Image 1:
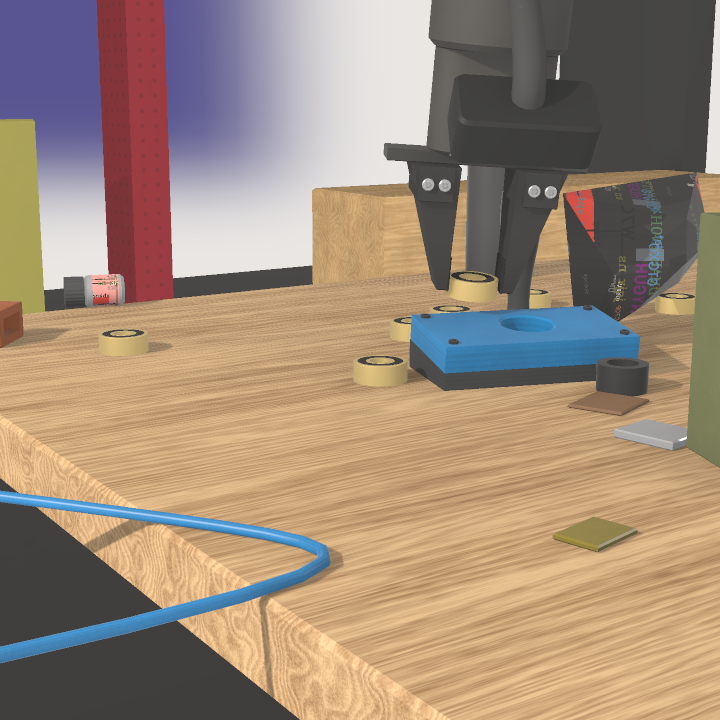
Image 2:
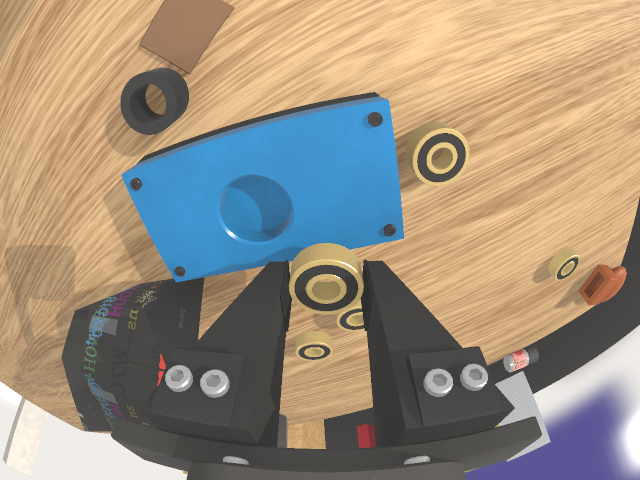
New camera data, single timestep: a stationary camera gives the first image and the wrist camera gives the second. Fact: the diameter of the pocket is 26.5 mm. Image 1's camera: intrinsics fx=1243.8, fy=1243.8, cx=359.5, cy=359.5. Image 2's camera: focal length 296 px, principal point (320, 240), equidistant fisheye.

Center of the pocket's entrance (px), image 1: (527, 323)
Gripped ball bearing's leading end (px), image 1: (470, 295)
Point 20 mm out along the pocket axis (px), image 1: (530, 284)
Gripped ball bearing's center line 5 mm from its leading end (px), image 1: (471, 285)
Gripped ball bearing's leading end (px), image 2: (326, 272)
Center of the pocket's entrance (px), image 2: (254, 212)
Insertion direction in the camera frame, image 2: [-0.03, -0.53, 0.85]
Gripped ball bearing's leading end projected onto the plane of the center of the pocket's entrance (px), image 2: (325, 259)
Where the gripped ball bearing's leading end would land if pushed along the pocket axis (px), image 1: (469, 310)
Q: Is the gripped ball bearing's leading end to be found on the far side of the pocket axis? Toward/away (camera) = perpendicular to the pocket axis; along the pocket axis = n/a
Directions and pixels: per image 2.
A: Yes
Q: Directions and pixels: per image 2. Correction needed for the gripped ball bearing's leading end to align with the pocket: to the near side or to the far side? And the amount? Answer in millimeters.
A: 17.8 mm to the near side
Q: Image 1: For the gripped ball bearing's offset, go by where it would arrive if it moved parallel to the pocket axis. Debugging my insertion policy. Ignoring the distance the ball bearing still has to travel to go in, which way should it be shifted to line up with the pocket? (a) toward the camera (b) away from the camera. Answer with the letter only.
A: a
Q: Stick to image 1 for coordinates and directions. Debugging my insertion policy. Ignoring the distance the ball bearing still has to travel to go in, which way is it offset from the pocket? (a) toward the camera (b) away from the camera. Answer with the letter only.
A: b
